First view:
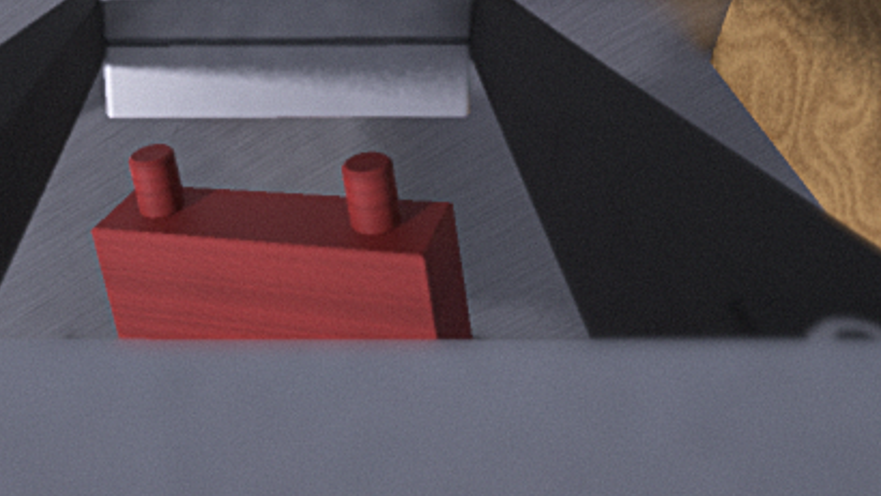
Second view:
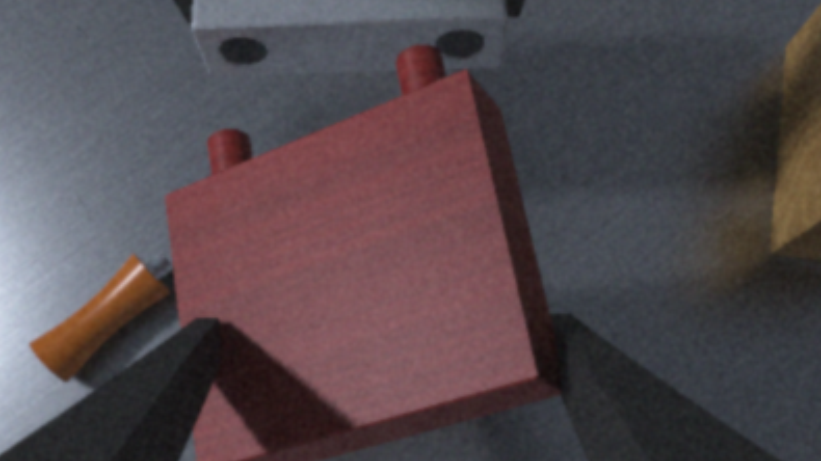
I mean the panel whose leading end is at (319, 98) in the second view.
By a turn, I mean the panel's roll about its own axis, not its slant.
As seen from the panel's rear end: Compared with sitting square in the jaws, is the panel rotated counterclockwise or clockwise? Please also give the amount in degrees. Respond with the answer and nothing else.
Counterclockwise, 26°

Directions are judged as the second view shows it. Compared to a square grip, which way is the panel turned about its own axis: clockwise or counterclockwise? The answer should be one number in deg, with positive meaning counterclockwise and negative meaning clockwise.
26
